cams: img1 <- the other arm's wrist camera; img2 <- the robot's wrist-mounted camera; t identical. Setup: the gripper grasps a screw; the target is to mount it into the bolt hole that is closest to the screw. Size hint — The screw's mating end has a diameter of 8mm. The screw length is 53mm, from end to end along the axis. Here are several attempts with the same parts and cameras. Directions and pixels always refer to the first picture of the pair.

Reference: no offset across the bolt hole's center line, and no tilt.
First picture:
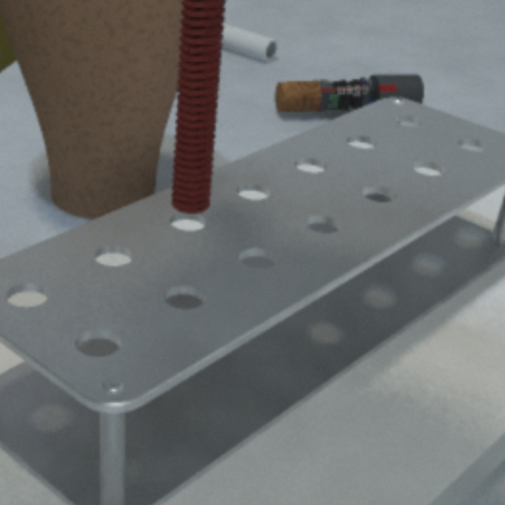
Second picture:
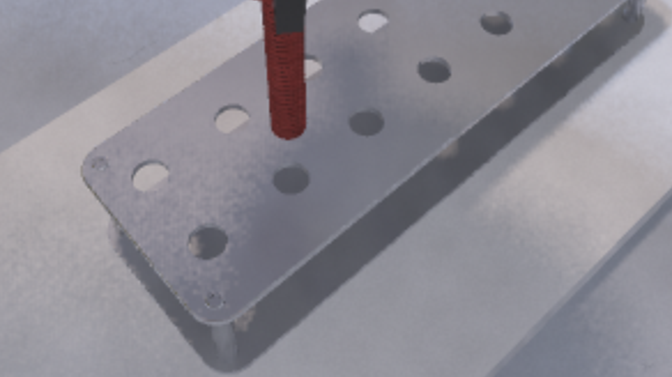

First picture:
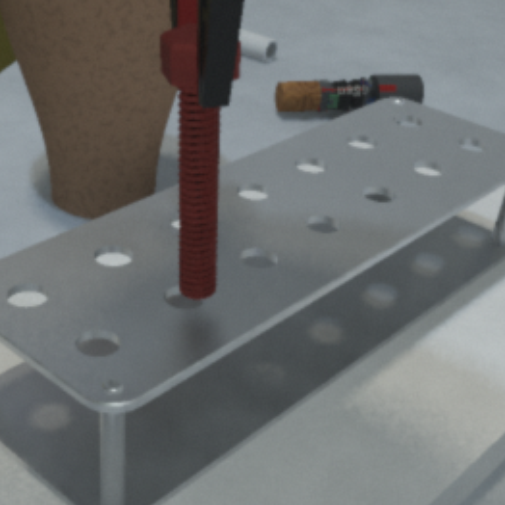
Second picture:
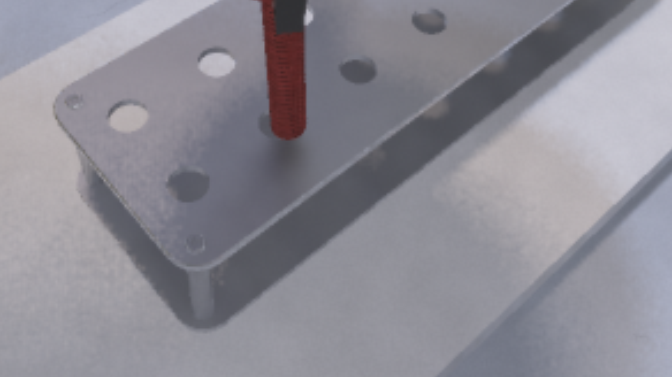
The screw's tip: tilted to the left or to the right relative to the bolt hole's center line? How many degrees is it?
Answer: 3° right
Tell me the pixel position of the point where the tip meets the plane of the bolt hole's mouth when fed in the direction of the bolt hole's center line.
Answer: (196, 307)

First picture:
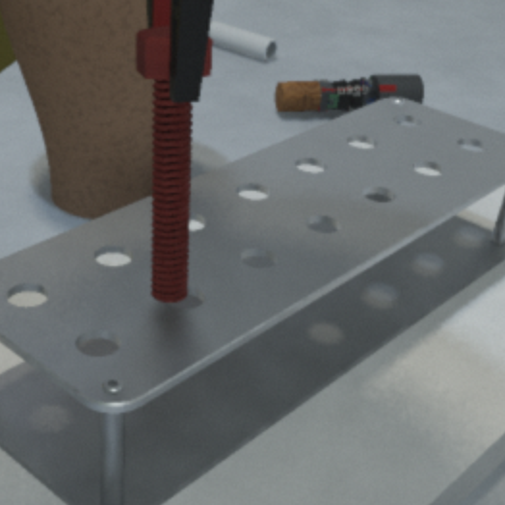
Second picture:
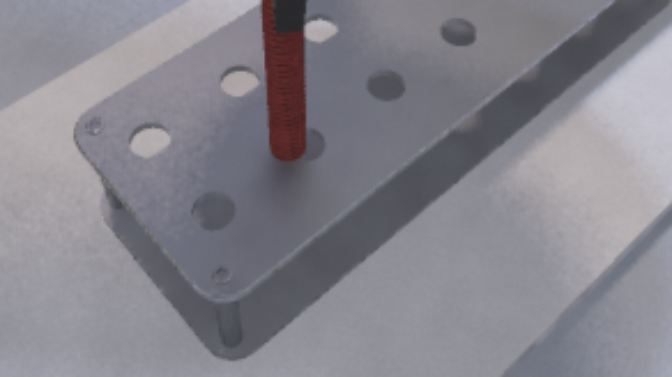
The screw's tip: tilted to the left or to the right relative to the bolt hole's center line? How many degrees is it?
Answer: 2° right
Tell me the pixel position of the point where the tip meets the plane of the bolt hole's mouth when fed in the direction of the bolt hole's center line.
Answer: (168, 304)
